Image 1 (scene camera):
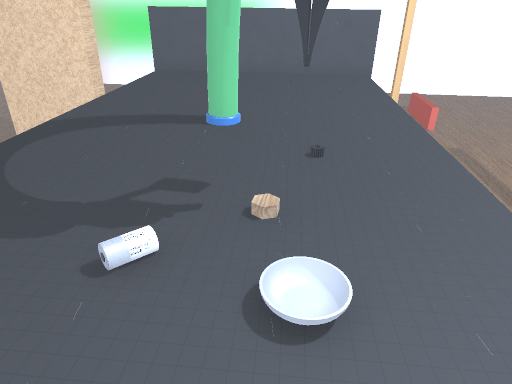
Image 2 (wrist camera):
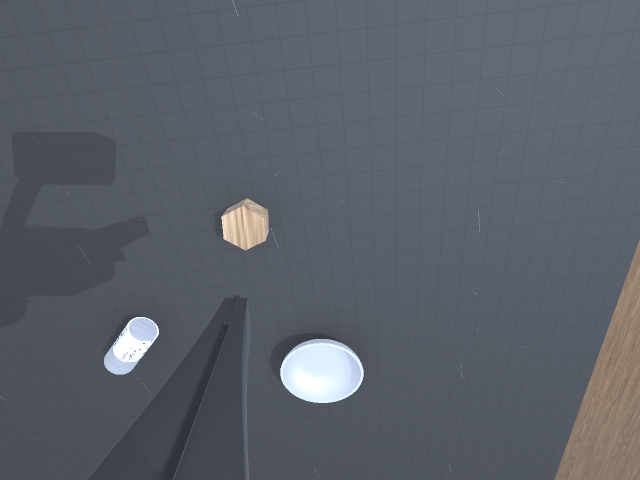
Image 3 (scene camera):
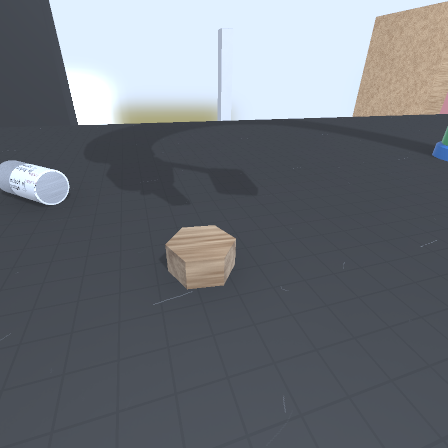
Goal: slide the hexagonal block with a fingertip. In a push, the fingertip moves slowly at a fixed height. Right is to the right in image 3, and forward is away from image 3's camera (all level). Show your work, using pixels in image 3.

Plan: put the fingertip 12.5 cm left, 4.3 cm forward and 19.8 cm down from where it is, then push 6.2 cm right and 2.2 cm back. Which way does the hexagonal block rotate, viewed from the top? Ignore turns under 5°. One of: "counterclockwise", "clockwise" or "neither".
Center of mass: (201, 254)
Path: (108, 249) to (195, 271)
Looking along the push, its line passes 1.0 cm right of the center of mass.
Pushing on the right turns it counterclockwise.
Answer: counterclockwise
